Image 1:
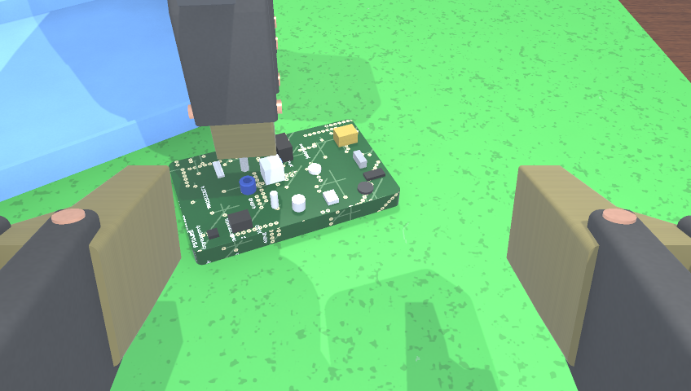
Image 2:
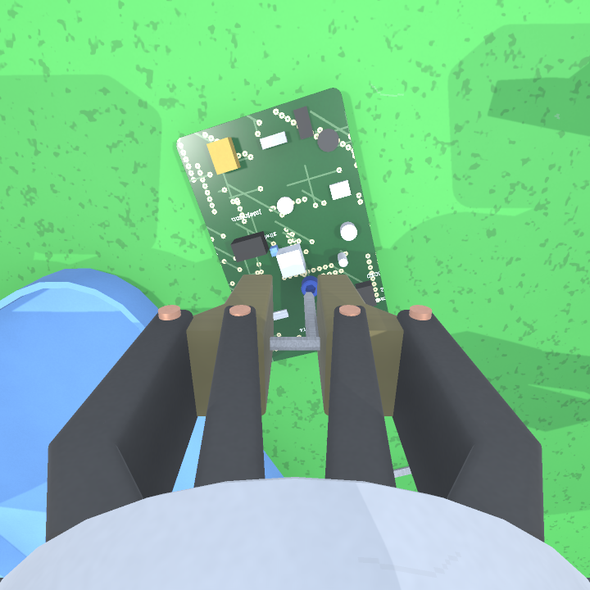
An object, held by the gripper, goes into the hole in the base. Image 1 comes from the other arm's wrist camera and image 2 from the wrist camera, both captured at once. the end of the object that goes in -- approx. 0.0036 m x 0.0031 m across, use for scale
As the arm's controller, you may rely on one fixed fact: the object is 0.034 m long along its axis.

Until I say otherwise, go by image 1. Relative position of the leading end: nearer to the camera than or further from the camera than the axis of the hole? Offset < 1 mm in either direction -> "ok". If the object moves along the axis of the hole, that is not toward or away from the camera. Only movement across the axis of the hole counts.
ok
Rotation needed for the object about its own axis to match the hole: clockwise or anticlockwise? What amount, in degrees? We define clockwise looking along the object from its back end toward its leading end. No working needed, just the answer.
16 degrees anticlockwise
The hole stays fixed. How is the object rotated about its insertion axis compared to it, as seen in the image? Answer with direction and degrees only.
clockwise 16 degrees
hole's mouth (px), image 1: (247, 180)
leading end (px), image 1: (245, 169)
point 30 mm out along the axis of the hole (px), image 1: (238, 123)
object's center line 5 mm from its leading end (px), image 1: (243, 160)
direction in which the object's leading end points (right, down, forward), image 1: [-0.02, 0.68, 0.73]
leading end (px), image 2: (308, 296)
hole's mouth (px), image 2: (310, 289)
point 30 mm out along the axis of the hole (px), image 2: (310, 328)
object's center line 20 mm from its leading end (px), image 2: (311, 322)
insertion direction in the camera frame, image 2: [0.04, -0.39, 0.92]
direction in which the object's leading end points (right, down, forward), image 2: [0.00, -0.39, 0.92]
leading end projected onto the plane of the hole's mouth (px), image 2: (308, 289)
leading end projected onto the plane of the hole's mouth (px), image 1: (246, 179)
